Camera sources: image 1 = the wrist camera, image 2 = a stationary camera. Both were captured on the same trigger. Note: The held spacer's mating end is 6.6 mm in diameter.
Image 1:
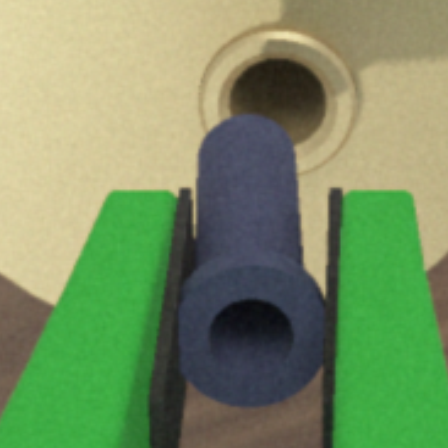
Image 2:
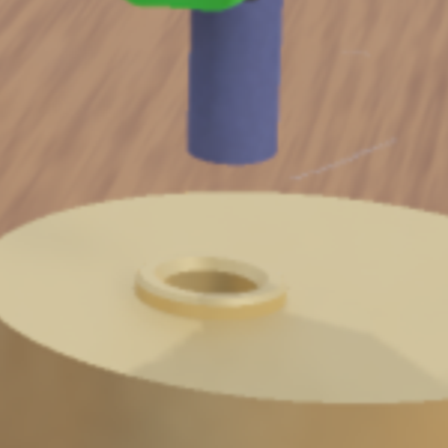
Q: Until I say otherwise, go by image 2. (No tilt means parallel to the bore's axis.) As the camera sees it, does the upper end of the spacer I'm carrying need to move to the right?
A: Yes

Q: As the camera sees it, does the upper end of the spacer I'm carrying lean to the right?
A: No

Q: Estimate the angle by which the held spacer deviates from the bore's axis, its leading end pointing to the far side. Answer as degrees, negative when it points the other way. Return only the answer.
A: 3

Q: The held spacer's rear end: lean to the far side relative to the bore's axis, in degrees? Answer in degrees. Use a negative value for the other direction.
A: -3

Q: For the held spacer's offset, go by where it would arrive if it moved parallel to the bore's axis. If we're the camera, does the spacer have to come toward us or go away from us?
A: toward us
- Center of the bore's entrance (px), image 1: (277, 107)
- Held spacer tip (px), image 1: (246, 160)
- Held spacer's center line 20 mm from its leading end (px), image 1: (250, 308)
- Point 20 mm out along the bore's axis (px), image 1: (264, 237)
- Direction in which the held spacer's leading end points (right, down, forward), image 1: [-0.06, -0.24, 0.97]
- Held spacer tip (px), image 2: (231, 149)
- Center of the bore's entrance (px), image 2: (211, 275)
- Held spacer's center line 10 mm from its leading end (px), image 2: (236, 15)
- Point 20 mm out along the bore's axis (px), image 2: (229, 4)
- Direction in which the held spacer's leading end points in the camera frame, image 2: [-0.02, 0.88, 0.48]
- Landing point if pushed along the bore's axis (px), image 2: (223, 269)
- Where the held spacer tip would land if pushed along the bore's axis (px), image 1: (253, 105)

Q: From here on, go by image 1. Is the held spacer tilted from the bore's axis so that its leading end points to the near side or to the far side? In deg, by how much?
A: 0°
